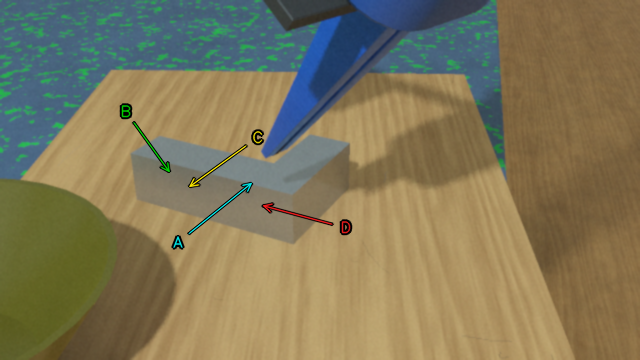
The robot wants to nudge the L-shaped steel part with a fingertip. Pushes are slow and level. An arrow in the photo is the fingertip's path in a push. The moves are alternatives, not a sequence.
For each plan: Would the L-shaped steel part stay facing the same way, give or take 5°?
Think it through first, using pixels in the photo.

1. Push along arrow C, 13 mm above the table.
Center of mass: (249, 183)
Path: (246, 145) to (190, 186)
Looking along the push, its line passes 32 mm right of the center of mass.
Pushing on the right turns it counterclockwise.
Answer: No

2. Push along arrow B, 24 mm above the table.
Center of mass: (249, 183)
Path: (133, 122) to (169, 171)
Looking along the push, its line passes 41 mm right of the center of mass.
Pushing on the right turns it counterclockwise.
Answer: No
